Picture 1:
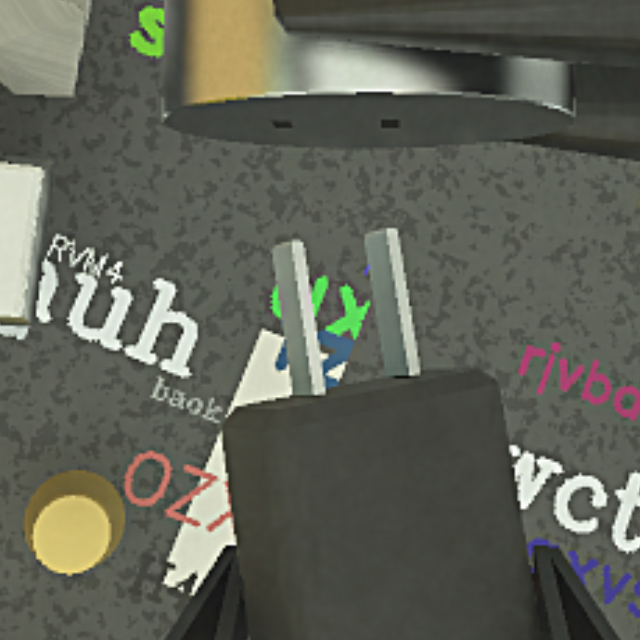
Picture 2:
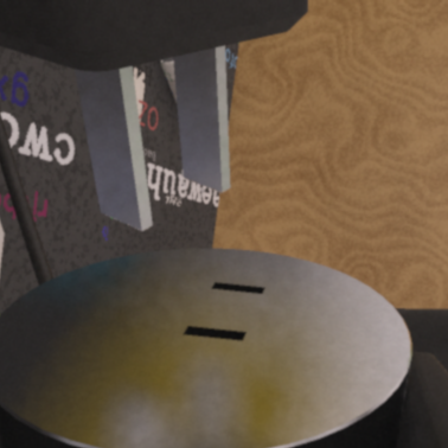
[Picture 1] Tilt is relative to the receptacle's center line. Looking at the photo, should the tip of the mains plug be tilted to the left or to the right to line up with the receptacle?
To the right.
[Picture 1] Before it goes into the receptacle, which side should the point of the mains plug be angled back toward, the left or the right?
It should be angled back toward the right.
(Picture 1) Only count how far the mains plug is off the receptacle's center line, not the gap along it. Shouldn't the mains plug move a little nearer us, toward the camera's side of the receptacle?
Yes
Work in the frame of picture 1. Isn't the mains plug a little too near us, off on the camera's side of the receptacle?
No
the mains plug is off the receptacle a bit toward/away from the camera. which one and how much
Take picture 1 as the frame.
away, 6.9 mm
